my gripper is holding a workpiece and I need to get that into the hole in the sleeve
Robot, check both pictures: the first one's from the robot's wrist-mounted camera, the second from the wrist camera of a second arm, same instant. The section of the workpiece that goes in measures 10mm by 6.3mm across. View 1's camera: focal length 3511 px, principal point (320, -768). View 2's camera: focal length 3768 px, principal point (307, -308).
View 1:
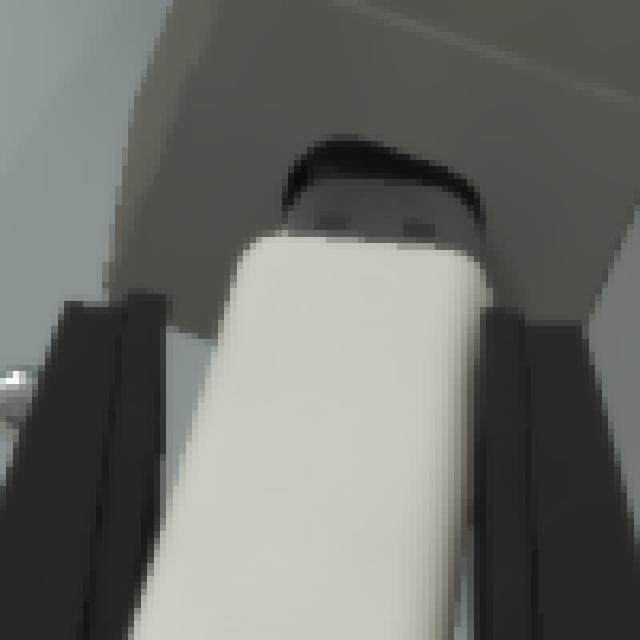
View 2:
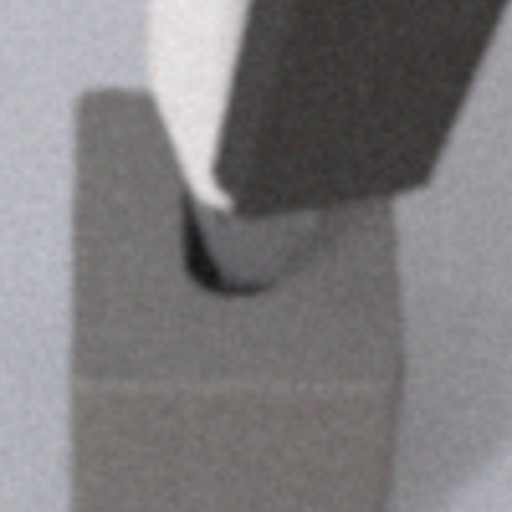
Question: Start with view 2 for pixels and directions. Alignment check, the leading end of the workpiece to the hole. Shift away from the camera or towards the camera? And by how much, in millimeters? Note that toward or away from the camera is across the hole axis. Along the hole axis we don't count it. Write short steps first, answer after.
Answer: View 2: tip at (250, 221), hole at (234, 230)
View 1: tip at (383, 235), hole at (384, 211)
Let g be the gap along the axis, d the offset away from view 2's camera, and s the offset to the right in view 2
s ≈ 1.0 mm
In view 2 it looks 0.7 mm out along the axis: 0.62 g + 0.78 d = 0.7
In view 1 it looks 0.0 mm across the axis (right is positive): 0.92 d - 0.4 s = 0.0
Solving: g = 0.6 mm, d = 0.4 mm
So: 0.4 mm towards
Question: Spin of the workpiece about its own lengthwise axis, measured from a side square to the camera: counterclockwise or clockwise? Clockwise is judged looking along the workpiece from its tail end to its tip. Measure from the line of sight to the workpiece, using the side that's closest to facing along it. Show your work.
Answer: Across its tip, its midline runs from (203, 233) to (295, 208)
Square to the camera, that would run from (201, 218) to (298, 224)
So it's rolled about 22° counterclockwise
So: Counterclockwise
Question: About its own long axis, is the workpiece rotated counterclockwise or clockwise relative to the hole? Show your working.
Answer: Across its tip, its midline runs from (203, 233) to (295, 208)
Matched to the hole, that would run from (201, 221) to (298, 221)
So it's rolled about 18° counterclockwise
So: Counterclockwise
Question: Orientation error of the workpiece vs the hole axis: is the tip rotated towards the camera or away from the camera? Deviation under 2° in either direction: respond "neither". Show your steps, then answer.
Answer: If it were straight, the workpiece would be seen about 39° from end-on
It's seen about 33° from end-on
Its tail end leans 39 - 33 = 6° towards the camera, so its tip points away from the camera
So: Away
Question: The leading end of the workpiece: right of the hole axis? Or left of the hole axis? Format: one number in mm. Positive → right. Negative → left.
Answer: 1.0
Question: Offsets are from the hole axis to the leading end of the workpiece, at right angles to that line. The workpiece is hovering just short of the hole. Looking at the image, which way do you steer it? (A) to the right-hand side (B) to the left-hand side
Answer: B
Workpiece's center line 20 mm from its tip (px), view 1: (343, 429)
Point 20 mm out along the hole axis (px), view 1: (382, 418)
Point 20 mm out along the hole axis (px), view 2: (246, 24)
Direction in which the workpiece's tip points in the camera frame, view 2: [-0.05, 0.66, 0.75]
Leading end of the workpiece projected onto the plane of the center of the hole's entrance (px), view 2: (249, 227)
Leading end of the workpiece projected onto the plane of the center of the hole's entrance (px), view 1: (383, 229)
